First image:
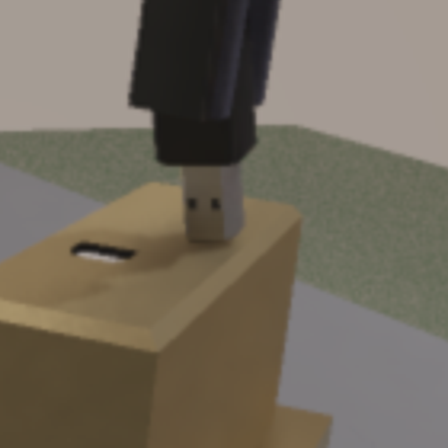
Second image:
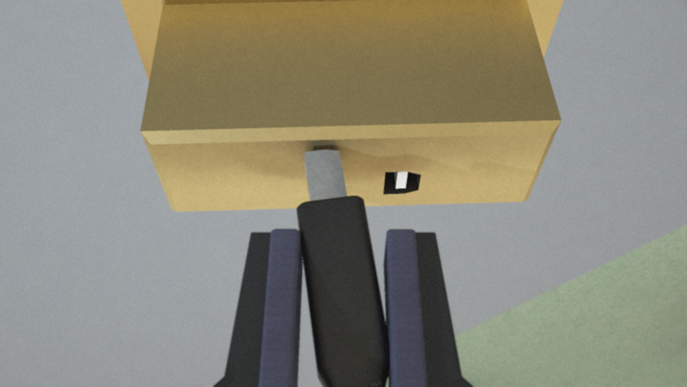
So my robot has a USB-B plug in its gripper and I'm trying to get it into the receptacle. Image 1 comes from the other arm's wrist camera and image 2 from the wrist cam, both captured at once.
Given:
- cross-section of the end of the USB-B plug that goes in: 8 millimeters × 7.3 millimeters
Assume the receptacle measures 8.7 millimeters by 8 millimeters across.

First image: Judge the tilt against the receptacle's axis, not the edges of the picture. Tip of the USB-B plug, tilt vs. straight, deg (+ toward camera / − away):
-3.9°
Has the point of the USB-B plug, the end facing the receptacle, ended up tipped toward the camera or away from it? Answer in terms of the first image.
Away from it
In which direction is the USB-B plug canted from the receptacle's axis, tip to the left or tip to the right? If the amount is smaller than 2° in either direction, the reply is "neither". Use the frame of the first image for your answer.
right
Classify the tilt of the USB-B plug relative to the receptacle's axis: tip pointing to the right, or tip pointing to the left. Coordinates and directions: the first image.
right
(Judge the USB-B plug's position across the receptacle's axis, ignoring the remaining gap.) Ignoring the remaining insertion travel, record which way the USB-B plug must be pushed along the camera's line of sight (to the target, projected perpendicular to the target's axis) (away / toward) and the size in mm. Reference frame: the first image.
Toward, 14.0 mm
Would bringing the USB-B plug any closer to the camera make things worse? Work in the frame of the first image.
No
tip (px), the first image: (212, 234)
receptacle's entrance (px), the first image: (101, 252)
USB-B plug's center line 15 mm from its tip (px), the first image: (206, 134)
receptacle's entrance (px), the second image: (401, 183)
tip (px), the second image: (322, 158)
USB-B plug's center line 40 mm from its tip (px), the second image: (351, 350)
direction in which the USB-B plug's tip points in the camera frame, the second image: [-0.15, -0.90, 0.42]
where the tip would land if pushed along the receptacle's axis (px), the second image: (321, 154)
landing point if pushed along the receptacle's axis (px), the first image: (212, 240)
